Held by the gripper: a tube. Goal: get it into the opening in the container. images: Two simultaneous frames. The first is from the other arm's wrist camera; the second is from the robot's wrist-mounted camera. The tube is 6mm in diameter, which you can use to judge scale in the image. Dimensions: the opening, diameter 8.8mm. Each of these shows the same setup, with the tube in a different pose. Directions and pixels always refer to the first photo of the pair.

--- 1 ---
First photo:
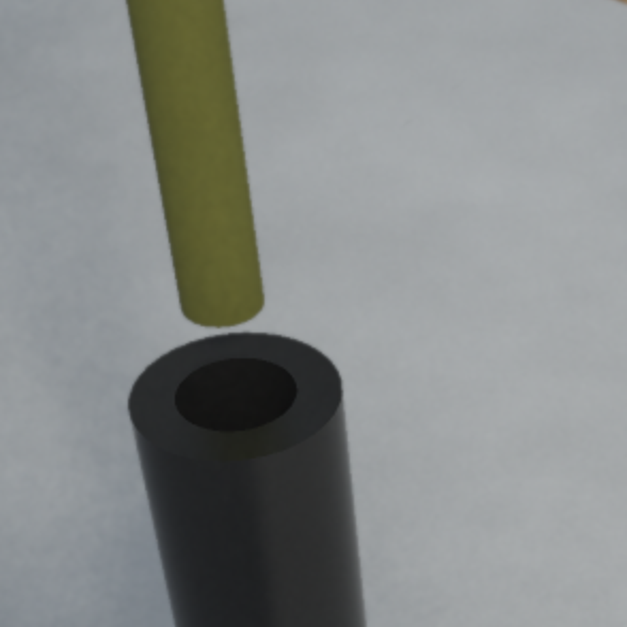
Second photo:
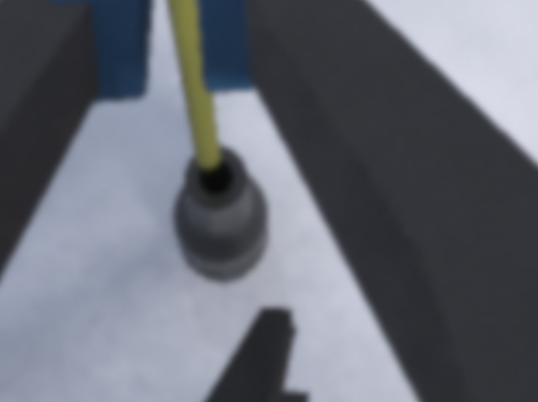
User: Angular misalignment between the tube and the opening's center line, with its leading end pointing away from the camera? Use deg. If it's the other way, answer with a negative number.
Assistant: 0
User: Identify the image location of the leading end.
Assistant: (222, 303)
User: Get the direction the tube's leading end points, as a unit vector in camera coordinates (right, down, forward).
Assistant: [-0.02, 0.72, 0.70]

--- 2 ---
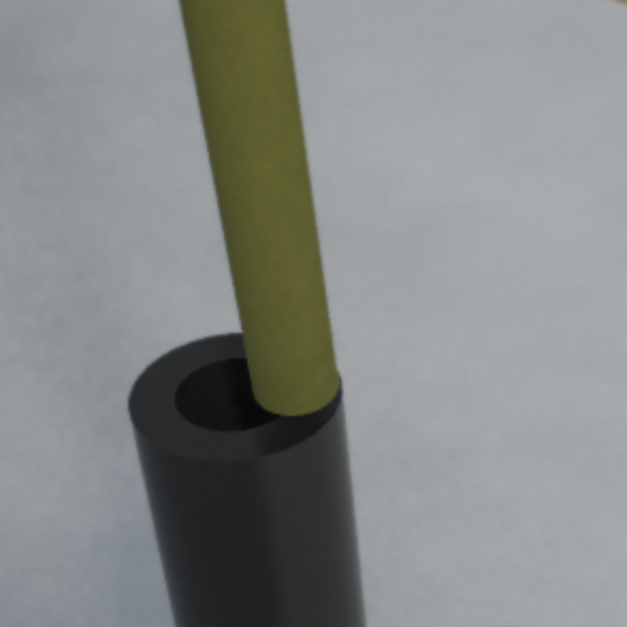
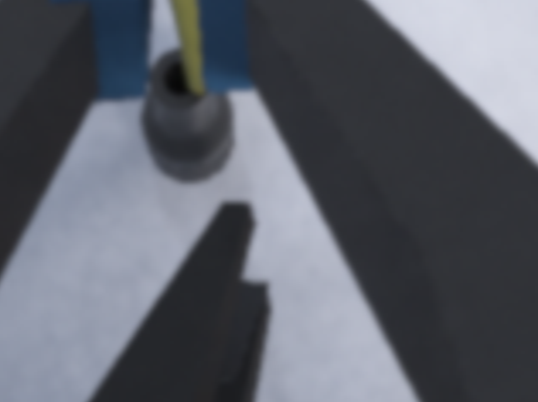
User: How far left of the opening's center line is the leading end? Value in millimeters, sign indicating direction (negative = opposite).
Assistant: -4
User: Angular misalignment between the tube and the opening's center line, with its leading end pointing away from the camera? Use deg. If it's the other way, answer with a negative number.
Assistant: 4
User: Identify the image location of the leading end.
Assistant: (296, 386)
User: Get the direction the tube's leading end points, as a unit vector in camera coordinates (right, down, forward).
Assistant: [0.00, 0.66, 0.75]

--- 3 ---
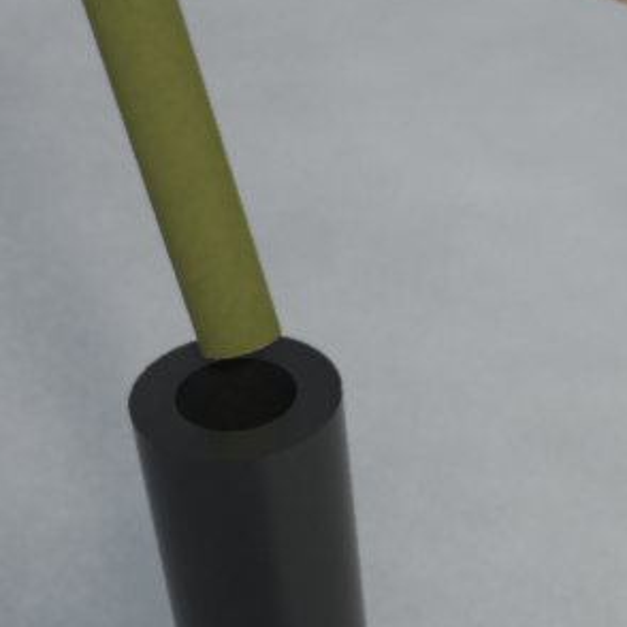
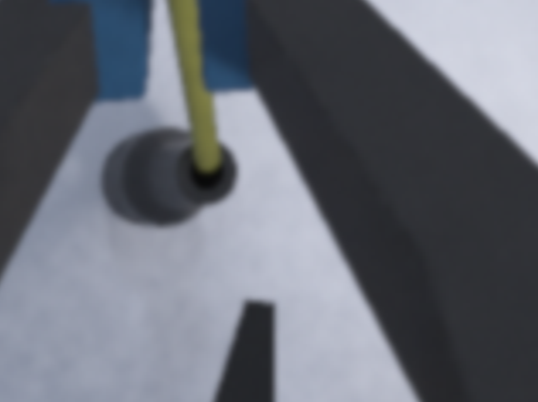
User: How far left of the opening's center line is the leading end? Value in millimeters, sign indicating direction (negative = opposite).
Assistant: -1
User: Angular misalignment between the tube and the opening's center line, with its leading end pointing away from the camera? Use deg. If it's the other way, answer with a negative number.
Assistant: -17
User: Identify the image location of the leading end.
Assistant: (241, 341)
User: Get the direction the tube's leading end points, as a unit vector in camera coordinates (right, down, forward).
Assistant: [0.20, 0.85, 0.49]

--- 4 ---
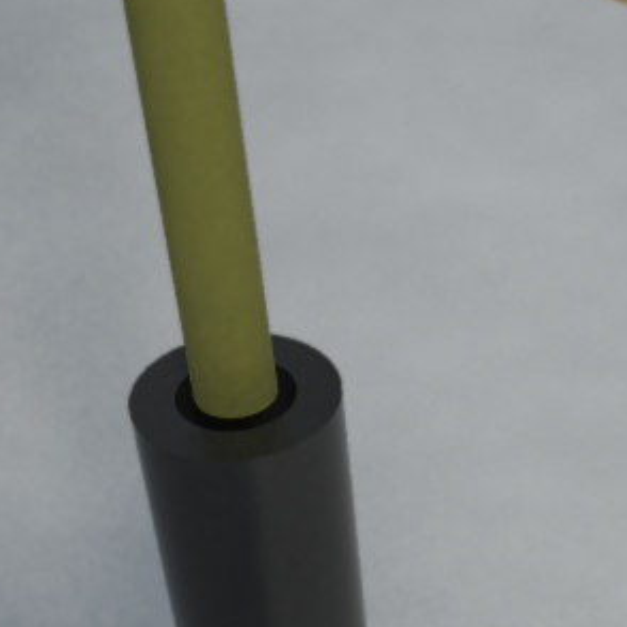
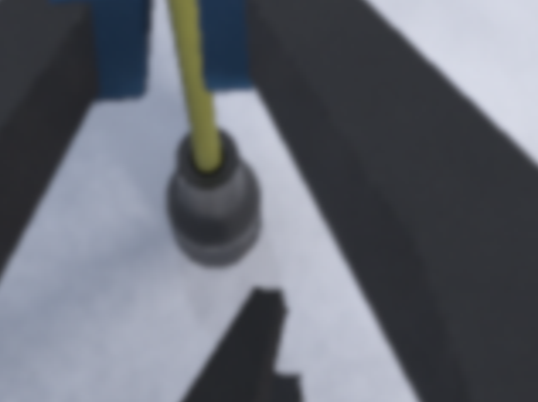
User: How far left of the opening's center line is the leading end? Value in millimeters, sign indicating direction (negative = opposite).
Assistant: 0
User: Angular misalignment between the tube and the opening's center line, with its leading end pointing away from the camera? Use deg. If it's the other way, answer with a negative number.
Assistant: 0
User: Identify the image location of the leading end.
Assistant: (235, 392)
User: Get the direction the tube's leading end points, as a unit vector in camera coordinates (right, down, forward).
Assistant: [-0.02, 0.72, 0.70]

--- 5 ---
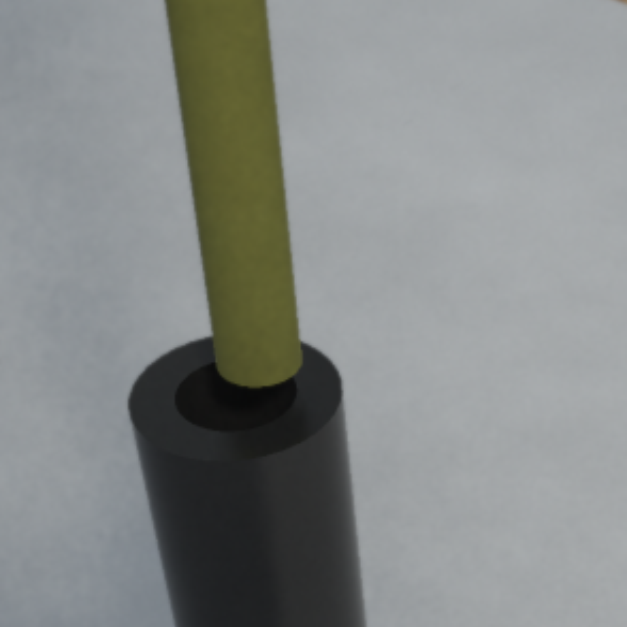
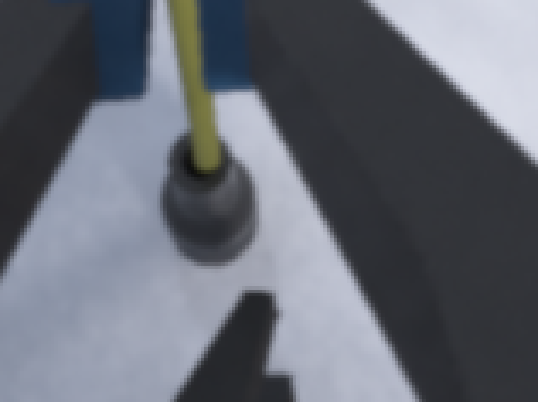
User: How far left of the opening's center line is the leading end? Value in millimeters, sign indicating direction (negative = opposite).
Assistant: -2
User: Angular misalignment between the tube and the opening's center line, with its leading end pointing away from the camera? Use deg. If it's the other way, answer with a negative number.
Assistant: 0
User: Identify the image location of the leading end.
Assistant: (259, 361)
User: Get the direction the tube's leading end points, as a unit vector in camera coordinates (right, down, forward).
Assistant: [-0.03, 0.72, 0.69]
